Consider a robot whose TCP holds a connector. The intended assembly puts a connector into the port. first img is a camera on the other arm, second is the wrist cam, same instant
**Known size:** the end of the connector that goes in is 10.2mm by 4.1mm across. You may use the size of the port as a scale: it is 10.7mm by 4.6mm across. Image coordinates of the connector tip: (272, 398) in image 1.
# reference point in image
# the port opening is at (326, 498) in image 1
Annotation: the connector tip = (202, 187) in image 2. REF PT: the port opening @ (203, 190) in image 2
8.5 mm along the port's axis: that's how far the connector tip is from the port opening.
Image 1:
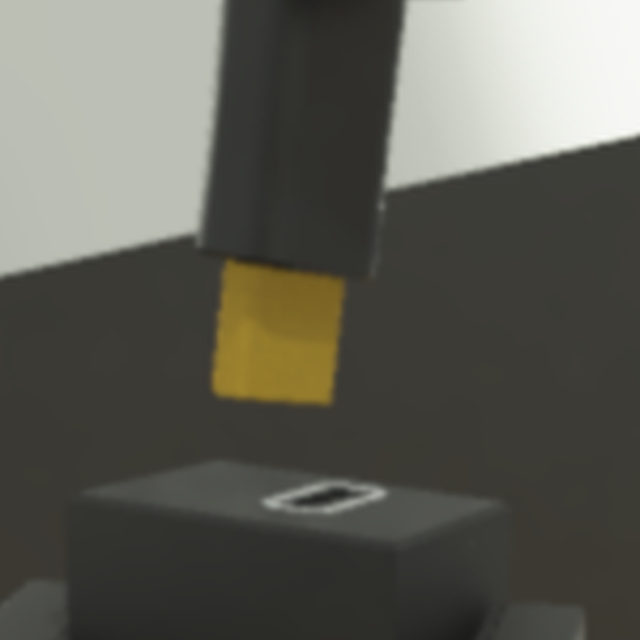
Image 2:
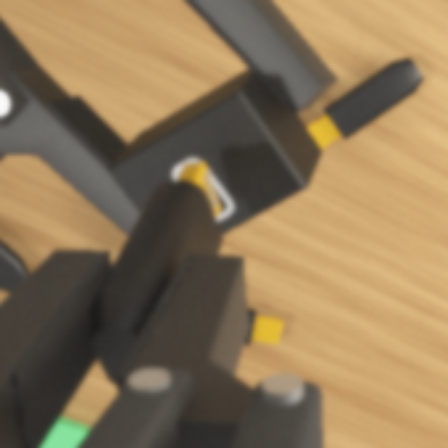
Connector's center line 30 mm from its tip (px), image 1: (312, 42)
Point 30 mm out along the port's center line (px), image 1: (335, 148)
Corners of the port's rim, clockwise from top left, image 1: (269, 503), (333, 485), (379, 492), (318, 511)
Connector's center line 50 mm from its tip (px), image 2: (124, 355)
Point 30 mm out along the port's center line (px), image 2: (158, 259)
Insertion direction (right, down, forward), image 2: [-0.01, -0.43, 0.90]
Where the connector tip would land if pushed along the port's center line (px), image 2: (213, 170)
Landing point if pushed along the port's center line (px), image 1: (270, 495)

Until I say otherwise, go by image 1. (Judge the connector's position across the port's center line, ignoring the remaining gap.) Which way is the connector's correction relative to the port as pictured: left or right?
Right

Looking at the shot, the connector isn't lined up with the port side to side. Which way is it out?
Left

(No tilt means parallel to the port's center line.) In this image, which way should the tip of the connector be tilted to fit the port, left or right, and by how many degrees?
Right, 5 degrees

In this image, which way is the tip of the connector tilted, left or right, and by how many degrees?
Left, 5 degrees

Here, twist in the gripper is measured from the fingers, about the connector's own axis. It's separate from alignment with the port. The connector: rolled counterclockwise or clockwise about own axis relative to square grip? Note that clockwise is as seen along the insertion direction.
Counterclockwise

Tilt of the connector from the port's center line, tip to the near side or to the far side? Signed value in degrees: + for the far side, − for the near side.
-4

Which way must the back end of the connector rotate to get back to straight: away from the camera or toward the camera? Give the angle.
Toward the camera, 4°

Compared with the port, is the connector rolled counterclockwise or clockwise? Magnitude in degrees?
Clockwise, 19°

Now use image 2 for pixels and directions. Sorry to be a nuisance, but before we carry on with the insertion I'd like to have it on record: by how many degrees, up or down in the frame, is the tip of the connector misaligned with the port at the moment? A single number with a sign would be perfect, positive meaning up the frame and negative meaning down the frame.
+6°

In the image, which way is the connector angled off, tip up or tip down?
Tip up
